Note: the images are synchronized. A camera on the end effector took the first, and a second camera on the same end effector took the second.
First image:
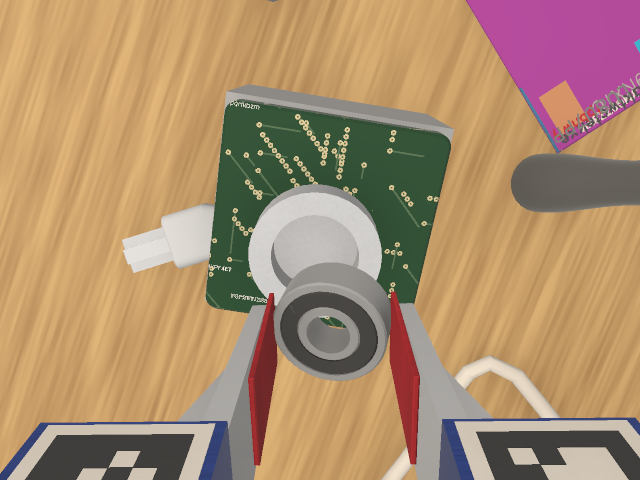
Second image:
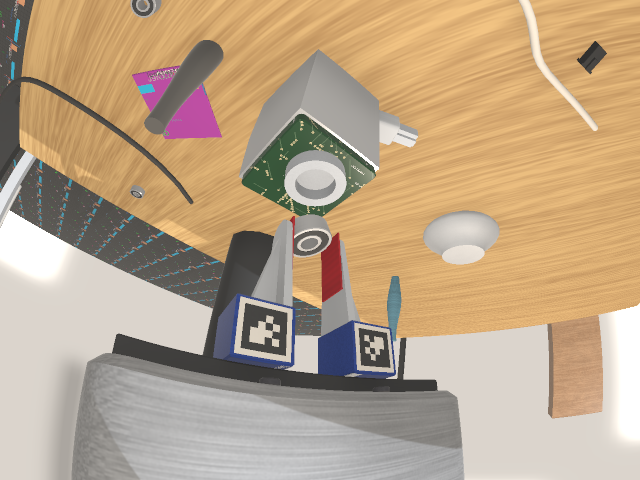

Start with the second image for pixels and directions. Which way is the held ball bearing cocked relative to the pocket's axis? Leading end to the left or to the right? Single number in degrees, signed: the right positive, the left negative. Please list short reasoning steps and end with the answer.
Leading end at (305, 230)
10 mm back along its center line: (311, 250)
If it were straight, that would be at (304, 251)
The difference has a component of 6.9 px to the right
At about 2.7 px/mm, that's 6.9 / 2.7 = 2.6 mm
Its back end leans asin(2.6 / 10) = 15° that way, so its leading end points to the left
=> -15
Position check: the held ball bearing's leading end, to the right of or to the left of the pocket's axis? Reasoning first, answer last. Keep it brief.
Leading end at (305, 230), pocket at (315, 185)
Gap along the axis ≈ 27.8 mm
Pushed straight in, it lands at (306, 182)
Its miss has a component of 9.1 px to the left
Scale that way ≈ 2.21 px/mm
Offset = 9.1 / 2.21 = 4.1 mm
=> left
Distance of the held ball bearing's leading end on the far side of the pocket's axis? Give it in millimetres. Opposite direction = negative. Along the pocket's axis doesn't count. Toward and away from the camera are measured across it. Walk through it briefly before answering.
The second image: leading end at (305, 230), pocket at (315, 185)
The first image: leading end at (337, 311), pocket at (314, 257)
Let g be the gap along the axis, d the offset away from the second image's camera, and s the offset to the right in the second image
s ≈ -4.1 mm
In the second image it looks 17.6 mm out along the axis: 0.67 g + 0.74 d + 0.02 s = 17.6
In the first image it looks 8.4 mm out along the axis: 0.35 g - 0.77 d + 0.54 s = 8.4
Solving: g = 27.7 mm, d = -1.2 mm
=> -1.2
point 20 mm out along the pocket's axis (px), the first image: (312, 296)
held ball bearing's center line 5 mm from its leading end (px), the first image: (330, 328)
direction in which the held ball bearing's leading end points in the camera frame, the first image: [0.23, -0.43, 0.87]
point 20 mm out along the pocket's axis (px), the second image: (315, 217)
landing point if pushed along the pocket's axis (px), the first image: (335, 253)
